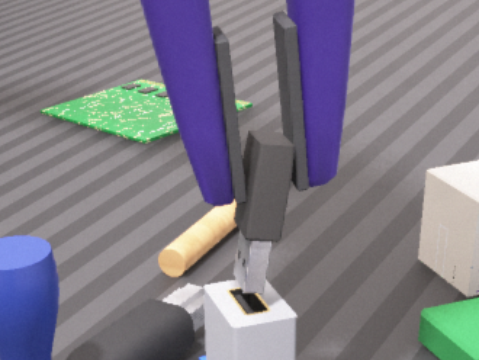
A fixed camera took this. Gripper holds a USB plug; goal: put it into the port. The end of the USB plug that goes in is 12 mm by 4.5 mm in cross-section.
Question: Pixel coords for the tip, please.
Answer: (247, 283)
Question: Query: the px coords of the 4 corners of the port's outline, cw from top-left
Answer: (228, 290), (249, 286), (268, 310), (247, 314)
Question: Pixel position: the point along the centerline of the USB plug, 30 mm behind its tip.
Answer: (269, 147)
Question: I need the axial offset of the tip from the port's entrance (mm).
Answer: 4.2 mm
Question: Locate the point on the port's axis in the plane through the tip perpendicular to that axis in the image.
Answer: (248, 283)
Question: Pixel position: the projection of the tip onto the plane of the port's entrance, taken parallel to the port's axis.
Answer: (248, 300)
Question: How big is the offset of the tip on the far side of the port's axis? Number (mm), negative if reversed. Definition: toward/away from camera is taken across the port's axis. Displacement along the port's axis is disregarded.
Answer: -0.1
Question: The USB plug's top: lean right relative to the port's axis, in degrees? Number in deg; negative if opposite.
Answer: 8.8
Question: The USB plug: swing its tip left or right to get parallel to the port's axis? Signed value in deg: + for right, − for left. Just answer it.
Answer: 8.8
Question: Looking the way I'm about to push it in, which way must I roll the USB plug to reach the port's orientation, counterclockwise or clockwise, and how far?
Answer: Counterclockwise, 8.7°.
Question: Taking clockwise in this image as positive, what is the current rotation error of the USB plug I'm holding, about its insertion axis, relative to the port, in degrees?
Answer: +8.7°
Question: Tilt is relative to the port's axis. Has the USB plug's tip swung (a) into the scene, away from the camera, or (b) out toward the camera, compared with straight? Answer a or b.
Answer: b
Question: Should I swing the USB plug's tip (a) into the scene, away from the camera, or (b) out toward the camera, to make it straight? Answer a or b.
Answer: a
